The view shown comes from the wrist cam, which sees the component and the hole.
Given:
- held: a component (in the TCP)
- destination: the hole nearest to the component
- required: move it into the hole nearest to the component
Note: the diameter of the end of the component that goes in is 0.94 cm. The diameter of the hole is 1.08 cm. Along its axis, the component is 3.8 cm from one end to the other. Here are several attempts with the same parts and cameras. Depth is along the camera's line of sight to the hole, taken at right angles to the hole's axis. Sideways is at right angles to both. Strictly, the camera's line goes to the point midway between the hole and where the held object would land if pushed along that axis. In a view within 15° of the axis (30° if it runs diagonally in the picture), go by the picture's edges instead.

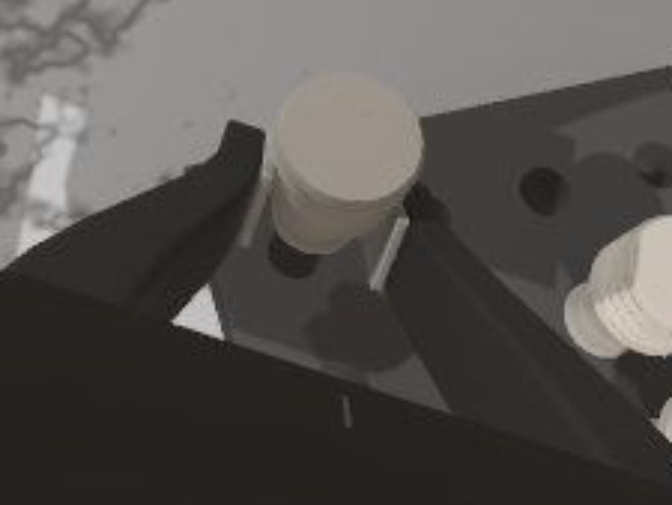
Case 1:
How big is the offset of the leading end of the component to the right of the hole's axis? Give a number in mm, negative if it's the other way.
-0.2
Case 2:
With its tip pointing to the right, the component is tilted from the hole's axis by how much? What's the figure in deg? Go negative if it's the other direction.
+2
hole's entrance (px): [295, 250]
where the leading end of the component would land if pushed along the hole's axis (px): [293, 252]

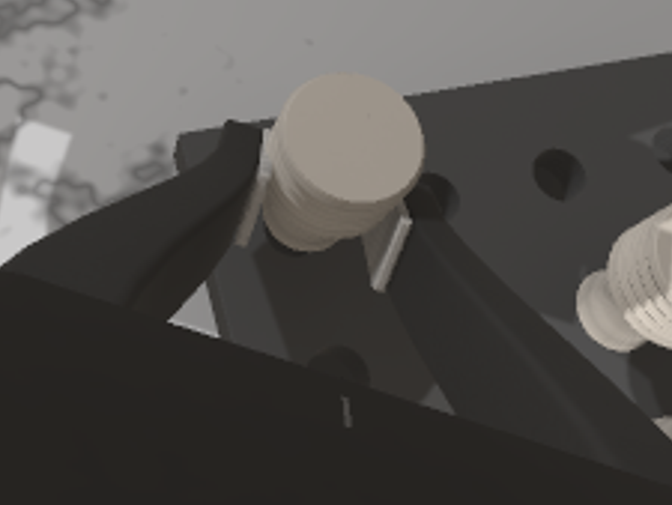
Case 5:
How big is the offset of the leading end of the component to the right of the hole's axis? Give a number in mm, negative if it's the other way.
0.0
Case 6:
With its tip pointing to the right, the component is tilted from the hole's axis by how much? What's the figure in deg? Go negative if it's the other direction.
0
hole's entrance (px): [294, 227]
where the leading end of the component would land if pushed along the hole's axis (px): [294, 227]

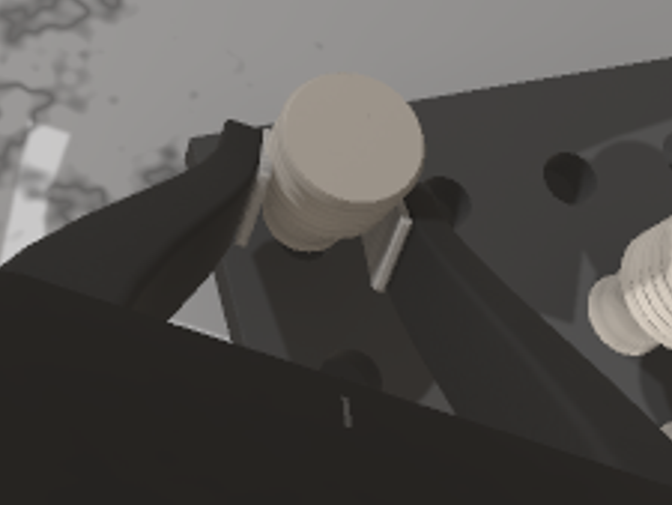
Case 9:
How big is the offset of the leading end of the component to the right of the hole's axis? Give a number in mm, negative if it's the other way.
-2.1
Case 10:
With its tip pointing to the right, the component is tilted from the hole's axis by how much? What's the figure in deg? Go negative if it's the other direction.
0
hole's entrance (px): [305, 231]
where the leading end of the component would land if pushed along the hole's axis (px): [294, 227]

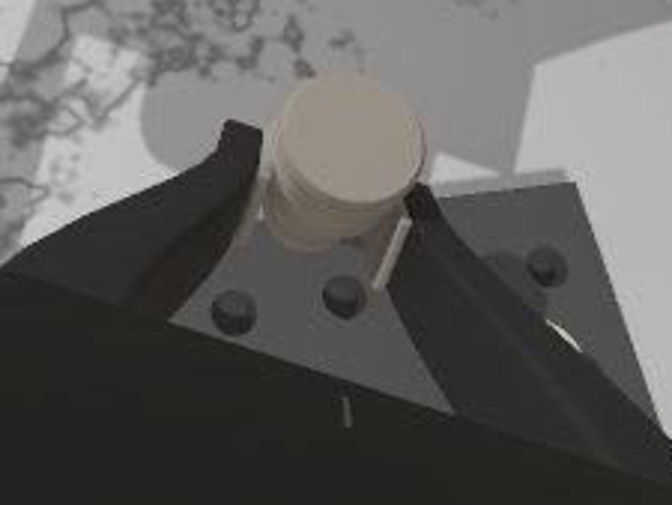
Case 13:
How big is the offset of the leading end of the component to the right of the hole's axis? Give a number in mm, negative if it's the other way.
+1.0
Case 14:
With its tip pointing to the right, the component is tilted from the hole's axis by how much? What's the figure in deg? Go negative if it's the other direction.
+1
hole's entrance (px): [234, 312]
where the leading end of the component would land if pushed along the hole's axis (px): [238, 306]

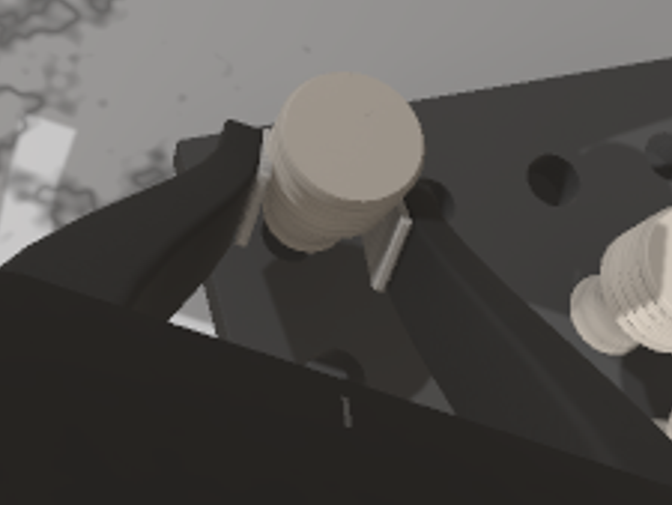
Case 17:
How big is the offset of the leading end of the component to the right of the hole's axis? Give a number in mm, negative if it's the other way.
+0.1
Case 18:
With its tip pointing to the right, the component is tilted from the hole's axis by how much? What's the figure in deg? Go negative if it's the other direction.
0
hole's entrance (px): [291, 232]
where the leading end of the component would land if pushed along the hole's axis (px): [292, 232]

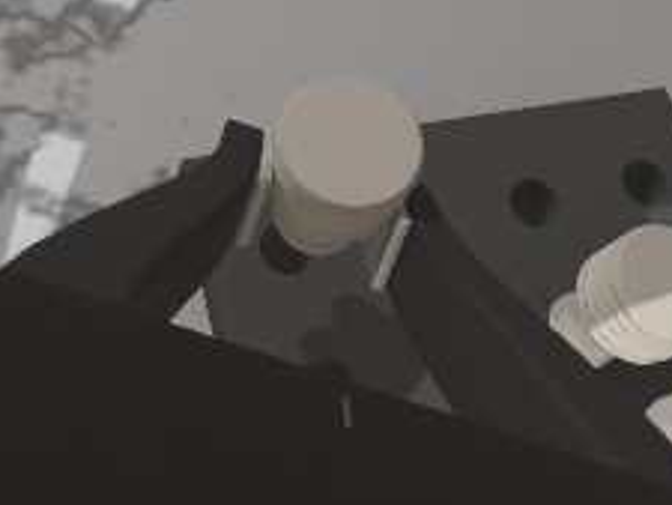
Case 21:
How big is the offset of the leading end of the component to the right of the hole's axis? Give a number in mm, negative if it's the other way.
+0.7
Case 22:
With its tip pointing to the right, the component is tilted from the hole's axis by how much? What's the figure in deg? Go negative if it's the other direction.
+5
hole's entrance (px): [287, 247]
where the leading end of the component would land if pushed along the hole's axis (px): [291, 255]

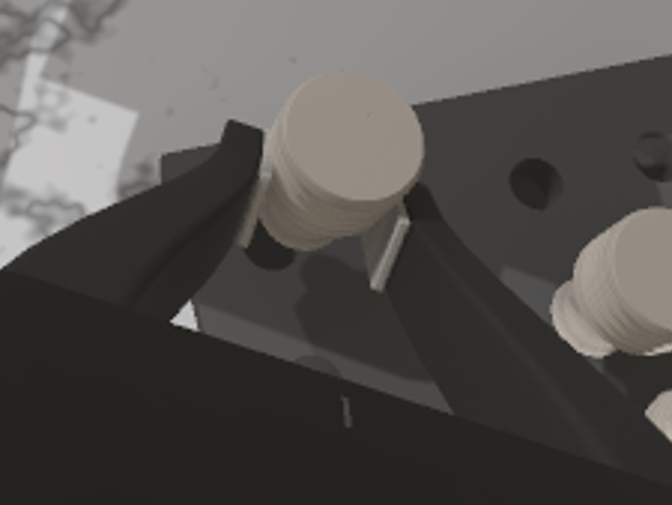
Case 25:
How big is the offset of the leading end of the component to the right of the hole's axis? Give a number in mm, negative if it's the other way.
+1.6
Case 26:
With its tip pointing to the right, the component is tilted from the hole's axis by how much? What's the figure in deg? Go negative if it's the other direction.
-5
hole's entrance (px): [271, 241]
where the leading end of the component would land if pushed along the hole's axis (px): [282, 239]

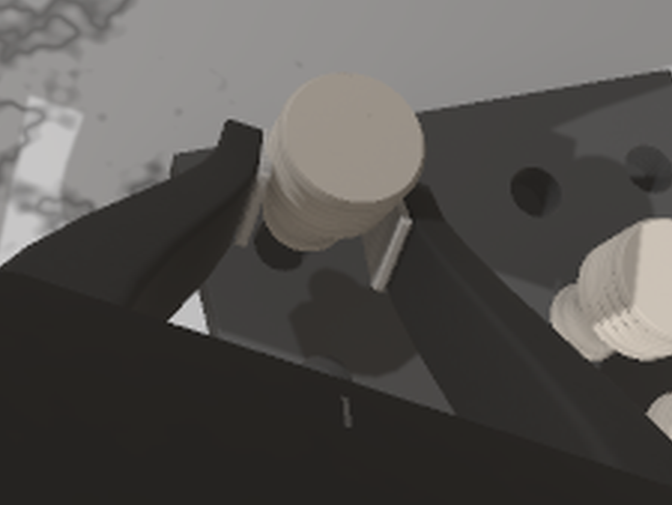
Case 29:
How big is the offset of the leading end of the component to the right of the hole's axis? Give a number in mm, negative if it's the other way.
-0.2
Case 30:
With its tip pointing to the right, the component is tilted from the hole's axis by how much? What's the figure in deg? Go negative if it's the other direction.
0
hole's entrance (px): [283, 242]
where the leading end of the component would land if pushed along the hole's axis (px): [282, 244]
